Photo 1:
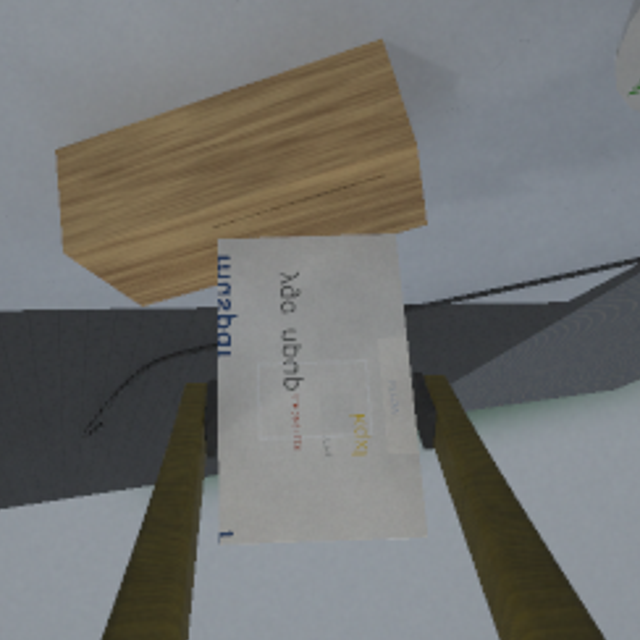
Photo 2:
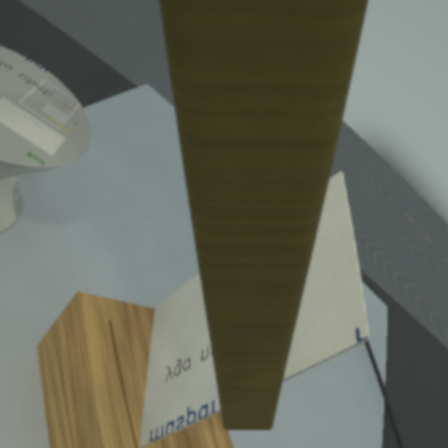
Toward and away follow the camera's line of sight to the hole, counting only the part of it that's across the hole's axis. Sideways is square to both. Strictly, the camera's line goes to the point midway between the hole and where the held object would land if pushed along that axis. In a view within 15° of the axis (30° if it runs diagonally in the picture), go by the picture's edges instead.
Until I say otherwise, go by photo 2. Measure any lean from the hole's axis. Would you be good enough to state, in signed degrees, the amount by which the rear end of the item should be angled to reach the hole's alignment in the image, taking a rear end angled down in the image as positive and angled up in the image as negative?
-7°
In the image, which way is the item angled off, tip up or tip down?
Tip up
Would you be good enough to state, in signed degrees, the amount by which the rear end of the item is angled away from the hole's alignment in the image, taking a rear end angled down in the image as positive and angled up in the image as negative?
+7°
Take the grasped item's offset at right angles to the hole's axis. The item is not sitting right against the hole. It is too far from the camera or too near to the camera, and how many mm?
Too far from the camera, by 3.3 mm.
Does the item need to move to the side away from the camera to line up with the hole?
No
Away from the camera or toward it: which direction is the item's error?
Away from the camera.
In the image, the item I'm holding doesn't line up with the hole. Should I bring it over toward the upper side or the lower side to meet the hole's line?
upper
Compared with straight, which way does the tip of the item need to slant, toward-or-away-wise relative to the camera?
Toward the camera
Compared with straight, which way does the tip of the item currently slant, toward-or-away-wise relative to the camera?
Away from the camera
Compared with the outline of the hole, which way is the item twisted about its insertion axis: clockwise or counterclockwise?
It's twisted clockwise.
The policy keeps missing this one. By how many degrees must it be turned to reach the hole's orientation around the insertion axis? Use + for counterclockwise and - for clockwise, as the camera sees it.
15°
